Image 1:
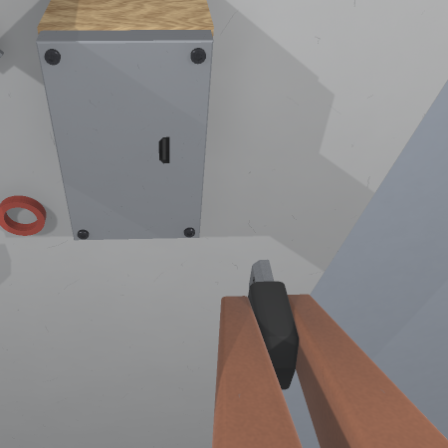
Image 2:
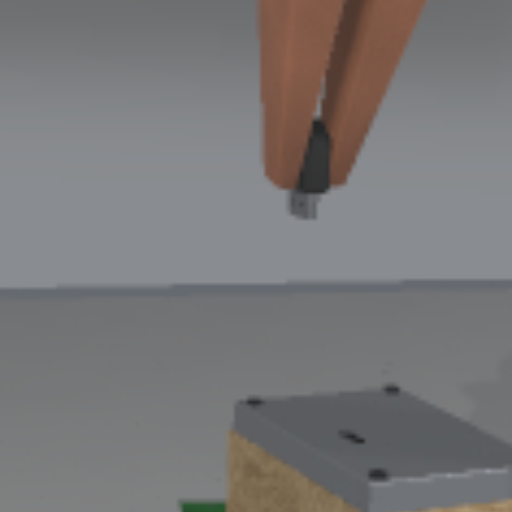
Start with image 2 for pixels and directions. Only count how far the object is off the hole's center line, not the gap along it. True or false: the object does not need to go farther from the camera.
False

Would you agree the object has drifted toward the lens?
Yes

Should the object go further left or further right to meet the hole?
right

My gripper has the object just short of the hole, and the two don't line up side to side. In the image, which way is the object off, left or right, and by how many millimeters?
Left, 18.2 mm
